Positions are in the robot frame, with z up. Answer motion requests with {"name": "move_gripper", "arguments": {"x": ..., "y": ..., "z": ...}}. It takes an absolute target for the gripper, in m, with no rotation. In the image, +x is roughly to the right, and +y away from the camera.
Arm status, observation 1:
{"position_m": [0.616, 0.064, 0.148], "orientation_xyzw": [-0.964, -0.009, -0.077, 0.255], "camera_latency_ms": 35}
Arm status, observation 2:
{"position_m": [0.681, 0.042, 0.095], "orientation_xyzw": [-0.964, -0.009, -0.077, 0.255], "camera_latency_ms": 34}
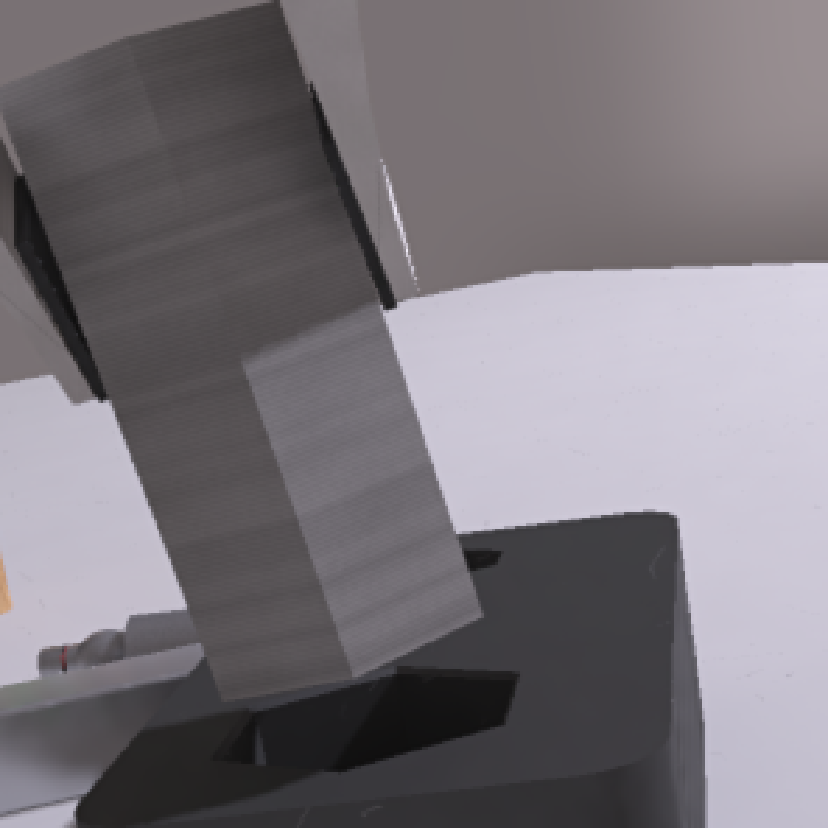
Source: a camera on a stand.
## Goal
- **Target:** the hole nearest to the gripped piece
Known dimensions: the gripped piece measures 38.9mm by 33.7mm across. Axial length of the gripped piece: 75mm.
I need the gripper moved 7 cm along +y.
{"name": "move_gripper", "arguments": {"x": 0.681, "y": 0.112, "z": 0.095}}
